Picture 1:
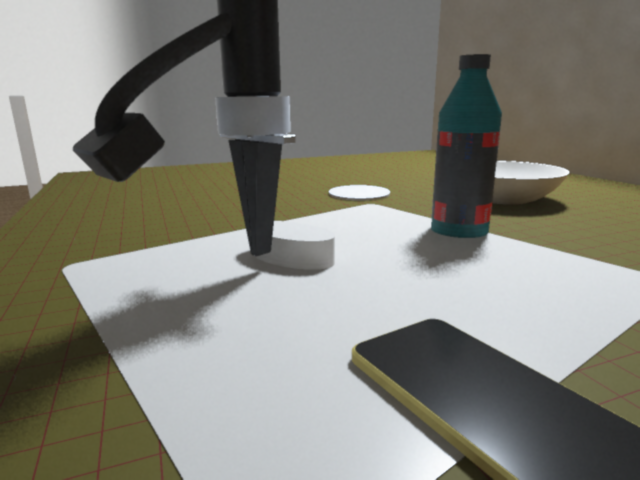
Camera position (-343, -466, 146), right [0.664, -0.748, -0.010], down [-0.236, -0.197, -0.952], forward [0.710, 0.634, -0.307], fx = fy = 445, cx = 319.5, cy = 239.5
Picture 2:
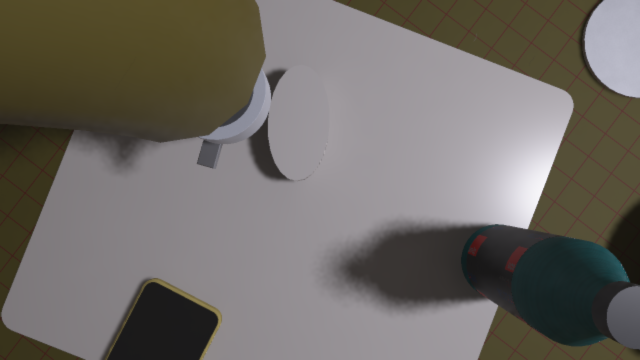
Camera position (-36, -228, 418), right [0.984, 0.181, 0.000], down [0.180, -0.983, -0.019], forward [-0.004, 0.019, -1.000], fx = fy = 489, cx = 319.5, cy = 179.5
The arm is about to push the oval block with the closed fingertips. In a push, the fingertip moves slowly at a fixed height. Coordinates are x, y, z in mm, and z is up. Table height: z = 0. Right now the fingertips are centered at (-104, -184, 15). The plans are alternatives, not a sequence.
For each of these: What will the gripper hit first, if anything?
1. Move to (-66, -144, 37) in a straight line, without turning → The oval block
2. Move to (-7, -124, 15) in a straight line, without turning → The oval block
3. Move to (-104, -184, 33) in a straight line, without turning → Nothing
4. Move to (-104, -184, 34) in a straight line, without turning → Nothing
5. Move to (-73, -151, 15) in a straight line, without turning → The oval block
